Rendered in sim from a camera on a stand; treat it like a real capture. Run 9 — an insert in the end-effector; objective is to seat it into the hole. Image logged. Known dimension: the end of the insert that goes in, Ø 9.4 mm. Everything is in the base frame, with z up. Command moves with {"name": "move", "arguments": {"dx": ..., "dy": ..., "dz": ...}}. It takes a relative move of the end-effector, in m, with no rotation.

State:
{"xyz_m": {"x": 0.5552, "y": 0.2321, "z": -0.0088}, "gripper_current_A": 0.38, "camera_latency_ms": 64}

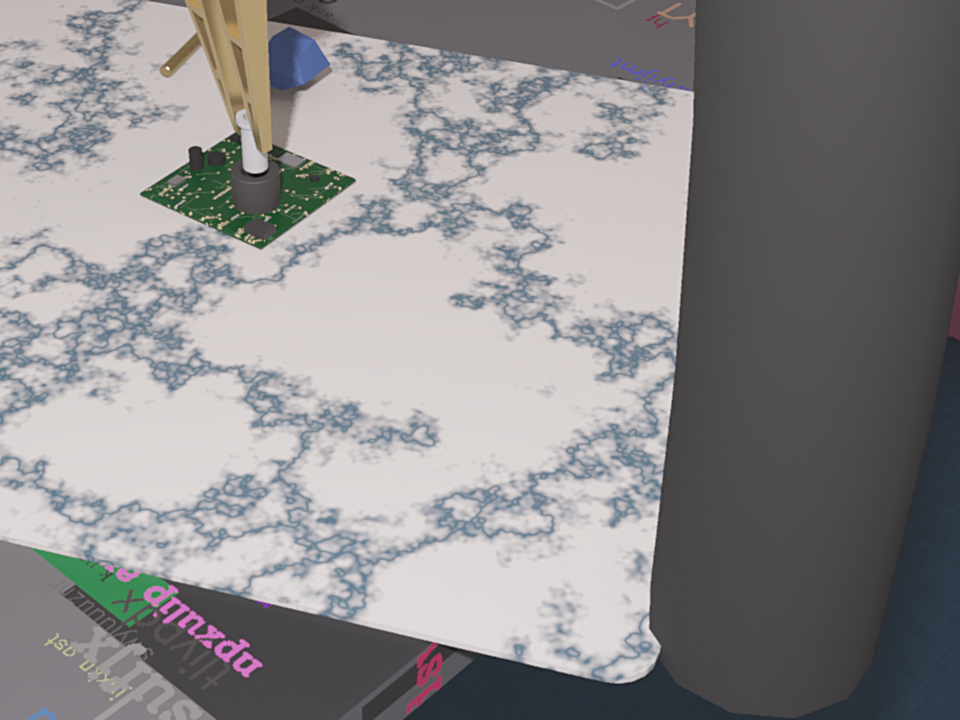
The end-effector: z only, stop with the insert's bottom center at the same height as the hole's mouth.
{"name": "move", "arguments": {"dx": 0.0000, "dy": 0.0000, "dz": -0.0014}}
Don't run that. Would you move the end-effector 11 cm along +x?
{"name": "move", "arguments": {"dx": 0.1100, "dy": 0.0000, "dz": 0.0000}}
